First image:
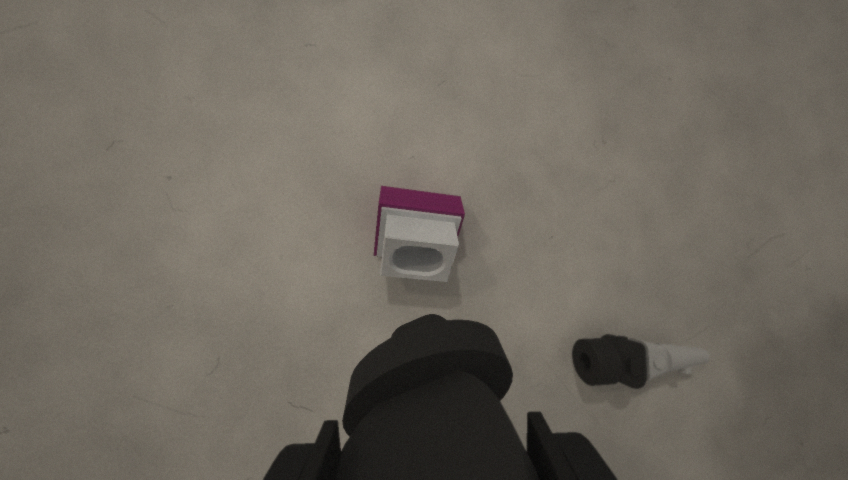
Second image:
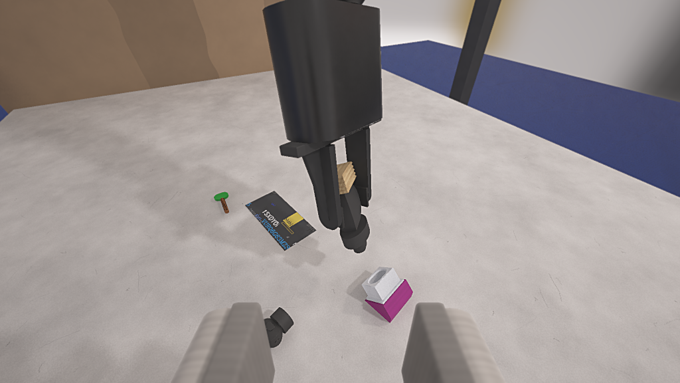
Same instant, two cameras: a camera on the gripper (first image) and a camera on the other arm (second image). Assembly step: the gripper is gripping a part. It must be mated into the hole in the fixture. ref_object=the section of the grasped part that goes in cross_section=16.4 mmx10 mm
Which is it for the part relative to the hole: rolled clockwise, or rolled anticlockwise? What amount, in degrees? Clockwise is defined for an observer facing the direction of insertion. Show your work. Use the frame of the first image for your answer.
Across its tip, its midline runs from [394, 345] to [447, 322]
Matched to the hole, that would run from [391, 331] to [449, 336]
So it's rolled about 34° anticlockwise
Final answer: Anticlockwise, 34°
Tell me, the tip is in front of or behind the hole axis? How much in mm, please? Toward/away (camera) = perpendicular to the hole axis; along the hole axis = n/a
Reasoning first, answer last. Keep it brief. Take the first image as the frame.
The first image: tip at [420, 333], hole at [418, 261]
The second image: tip at [360, 247], hole at [377, 276]
Let g be the gap along the axis, d the offset away from the first image's camera, and s the offset to the right in the first image
s ≈ 0.0 mm
In the first image it looks 19.1 mm out along the axis: 0.68 g + 0.74 d = 19.1
In the second image it looks 0.0 mm across the axis (right is positive): -0.66 d - 0.75 s = 0.0
Solving: g = 28.1 mm, d = 0.0 mm
Final answer: 0.0 mm
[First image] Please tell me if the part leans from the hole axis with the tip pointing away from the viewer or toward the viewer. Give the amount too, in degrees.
Away, 18°
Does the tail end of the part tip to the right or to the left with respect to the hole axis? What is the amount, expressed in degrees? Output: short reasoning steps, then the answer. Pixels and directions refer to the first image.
Tip at [420, 333]
30 mm back along its center line: [430, 445]
If it were straight, that would be at [425, 472]
The difference has a component of 6.4 px to the right
At about 5.56 px/mm, that's 6.4 / 5.56 = 1.2 mm
Its tail end leans asin(1.2 / 30) = 2° that way, so its tip points to the left
Final answer: Right, 2°
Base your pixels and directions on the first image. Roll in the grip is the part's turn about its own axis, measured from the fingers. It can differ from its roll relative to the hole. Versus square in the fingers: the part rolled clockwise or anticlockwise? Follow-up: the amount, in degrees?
Anticlockwise, 22°
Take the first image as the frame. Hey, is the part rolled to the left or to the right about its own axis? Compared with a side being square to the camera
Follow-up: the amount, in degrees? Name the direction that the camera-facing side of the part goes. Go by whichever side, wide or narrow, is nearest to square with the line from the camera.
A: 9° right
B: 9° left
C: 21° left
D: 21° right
C
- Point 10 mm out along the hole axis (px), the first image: [418, 283]
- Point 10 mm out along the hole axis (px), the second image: [371, 265]
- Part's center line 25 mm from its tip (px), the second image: [351, 221]
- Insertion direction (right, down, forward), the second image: [0.49, 0.86, 0.10]
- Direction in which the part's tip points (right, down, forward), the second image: [0.30, 0.89, 0.34]
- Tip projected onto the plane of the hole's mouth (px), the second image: [377, 276]
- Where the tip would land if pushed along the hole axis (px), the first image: [418, 261]
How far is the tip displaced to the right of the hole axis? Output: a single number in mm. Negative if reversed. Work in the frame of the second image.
0.0
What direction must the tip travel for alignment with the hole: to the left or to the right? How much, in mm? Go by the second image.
0.0 mm
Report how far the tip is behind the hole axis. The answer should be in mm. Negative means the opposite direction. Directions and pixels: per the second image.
0.0
